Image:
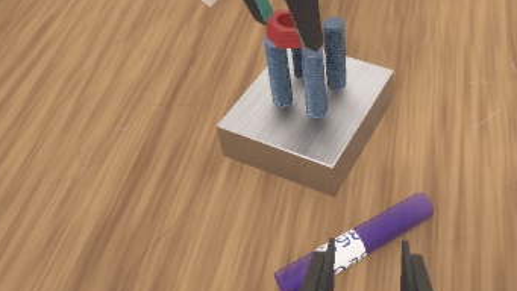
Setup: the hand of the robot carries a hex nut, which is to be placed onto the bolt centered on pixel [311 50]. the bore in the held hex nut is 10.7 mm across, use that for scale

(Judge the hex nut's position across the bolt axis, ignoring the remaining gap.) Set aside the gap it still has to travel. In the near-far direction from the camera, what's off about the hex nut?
It's too near the camera.
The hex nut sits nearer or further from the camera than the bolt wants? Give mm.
Nearer, 2.7 mm.
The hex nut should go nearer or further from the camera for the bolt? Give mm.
Further, 2.7 mm.
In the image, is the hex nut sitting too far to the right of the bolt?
No
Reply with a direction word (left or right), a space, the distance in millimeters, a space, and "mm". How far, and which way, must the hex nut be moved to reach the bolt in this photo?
right 9.1 mm
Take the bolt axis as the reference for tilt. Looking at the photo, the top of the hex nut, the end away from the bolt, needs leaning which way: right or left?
left
